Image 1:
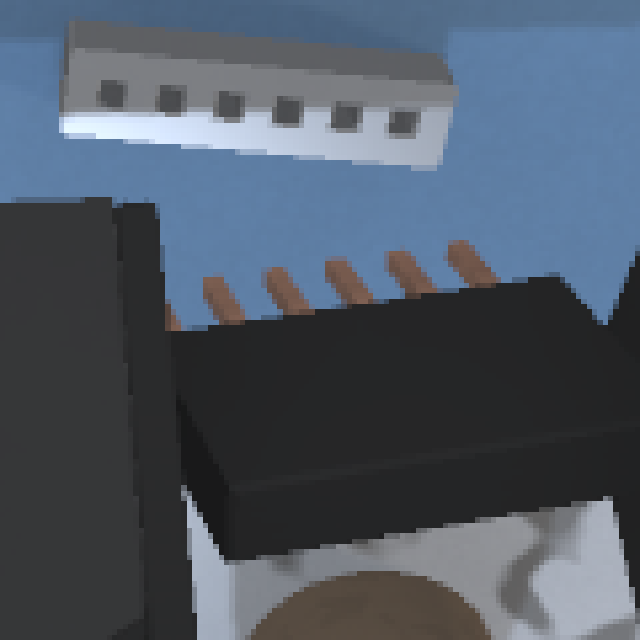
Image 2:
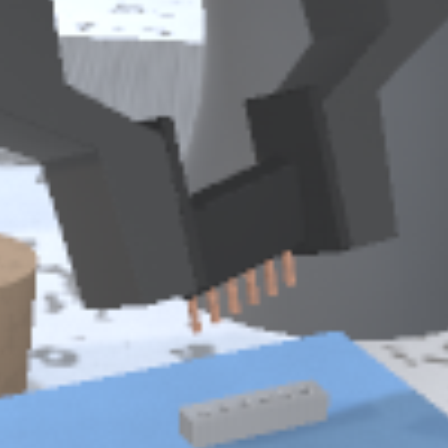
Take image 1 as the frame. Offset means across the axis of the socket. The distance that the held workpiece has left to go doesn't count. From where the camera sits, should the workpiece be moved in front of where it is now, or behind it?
in front
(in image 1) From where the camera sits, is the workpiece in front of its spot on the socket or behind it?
behind
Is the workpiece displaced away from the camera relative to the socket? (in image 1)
Yes
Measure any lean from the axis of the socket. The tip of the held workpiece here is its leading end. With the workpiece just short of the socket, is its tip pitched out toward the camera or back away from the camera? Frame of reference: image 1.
Out toward the camera
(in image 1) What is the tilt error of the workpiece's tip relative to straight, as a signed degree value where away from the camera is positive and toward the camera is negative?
-4.4°
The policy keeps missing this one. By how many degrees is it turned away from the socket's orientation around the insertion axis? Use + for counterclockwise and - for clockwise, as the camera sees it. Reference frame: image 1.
7.9°
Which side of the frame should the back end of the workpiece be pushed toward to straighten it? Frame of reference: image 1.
Left
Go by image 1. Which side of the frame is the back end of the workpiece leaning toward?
Right
